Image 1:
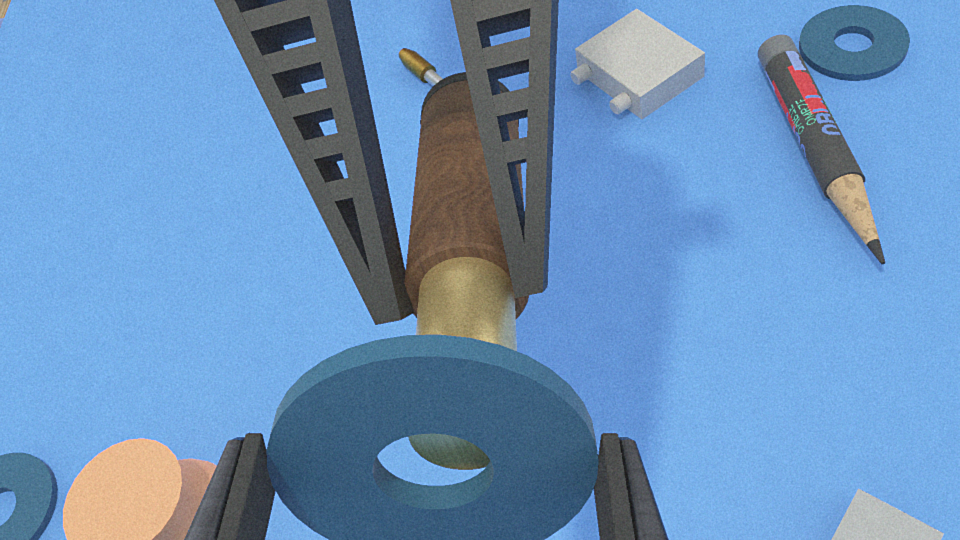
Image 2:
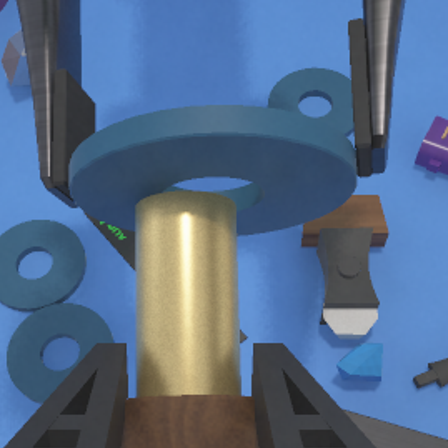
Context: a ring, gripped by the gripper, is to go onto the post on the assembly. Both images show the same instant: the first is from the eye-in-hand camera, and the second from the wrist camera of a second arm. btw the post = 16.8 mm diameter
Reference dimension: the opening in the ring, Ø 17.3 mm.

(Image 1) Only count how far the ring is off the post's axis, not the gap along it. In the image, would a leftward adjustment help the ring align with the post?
No
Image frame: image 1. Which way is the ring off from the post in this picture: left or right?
left
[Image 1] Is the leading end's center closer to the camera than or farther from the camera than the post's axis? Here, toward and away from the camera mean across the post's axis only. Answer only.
Farther
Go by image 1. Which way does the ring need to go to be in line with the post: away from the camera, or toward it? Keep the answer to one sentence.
It needs to go toward the camera.
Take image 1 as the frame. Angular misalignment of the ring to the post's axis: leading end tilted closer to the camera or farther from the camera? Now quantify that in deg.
0°
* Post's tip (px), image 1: (464, 434)
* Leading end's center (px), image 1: (434, 449)
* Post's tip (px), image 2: (185, 208)
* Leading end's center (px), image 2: (212, 196)
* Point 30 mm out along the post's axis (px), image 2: (182, 43)
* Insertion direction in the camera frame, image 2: [0.02, 0.99, -0.16]
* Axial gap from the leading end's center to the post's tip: 1.9 mm
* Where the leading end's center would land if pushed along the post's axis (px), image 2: (212, 207)
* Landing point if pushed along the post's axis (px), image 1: (434, 439)
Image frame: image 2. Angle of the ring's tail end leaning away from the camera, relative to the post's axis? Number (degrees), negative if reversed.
0
